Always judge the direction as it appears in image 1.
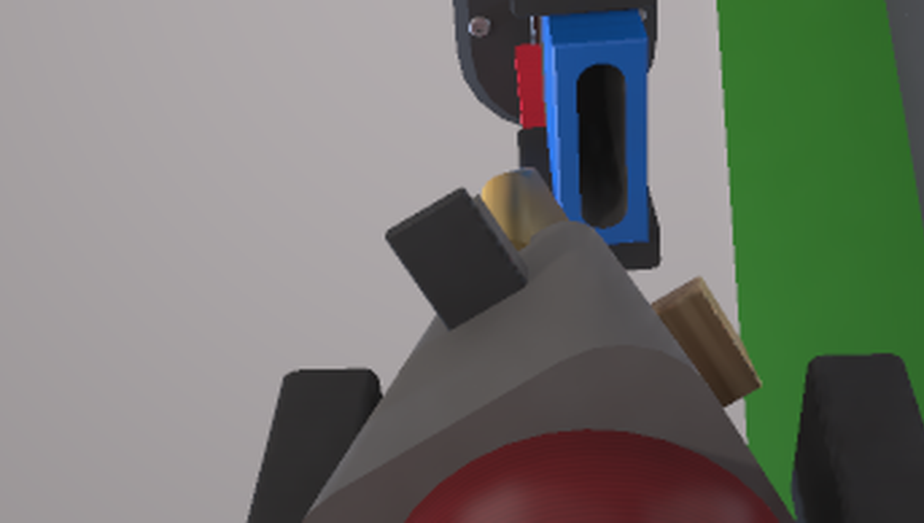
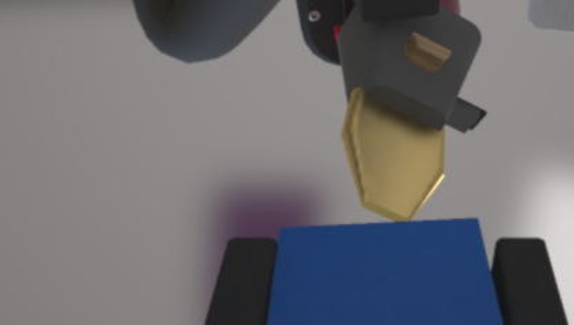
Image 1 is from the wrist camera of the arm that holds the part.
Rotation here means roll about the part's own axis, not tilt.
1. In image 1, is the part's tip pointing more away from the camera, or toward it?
Away
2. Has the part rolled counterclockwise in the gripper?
Yes
